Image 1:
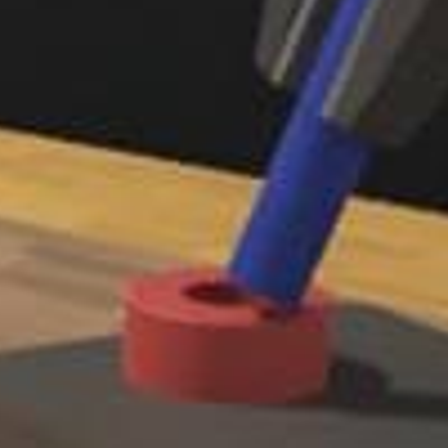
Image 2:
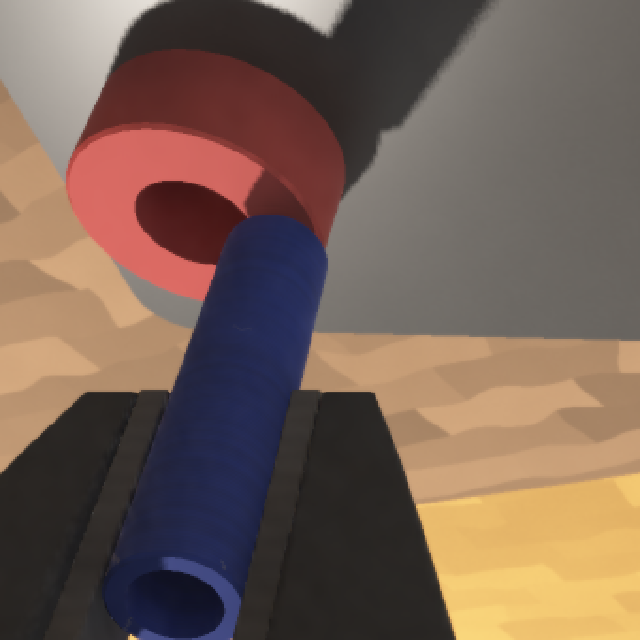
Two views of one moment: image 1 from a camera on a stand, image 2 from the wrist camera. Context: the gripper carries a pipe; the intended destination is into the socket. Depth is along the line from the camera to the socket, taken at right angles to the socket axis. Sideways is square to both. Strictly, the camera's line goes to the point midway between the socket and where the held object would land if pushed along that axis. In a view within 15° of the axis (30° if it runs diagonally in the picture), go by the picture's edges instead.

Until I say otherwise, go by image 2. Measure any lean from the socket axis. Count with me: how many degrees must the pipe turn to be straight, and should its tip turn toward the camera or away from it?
20.0 degrees, toward the camera.
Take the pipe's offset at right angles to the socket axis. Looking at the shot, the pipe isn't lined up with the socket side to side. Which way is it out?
Right
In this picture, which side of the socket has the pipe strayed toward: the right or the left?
It has strayed toward the right.
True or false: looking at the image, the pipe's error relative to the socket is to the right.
True
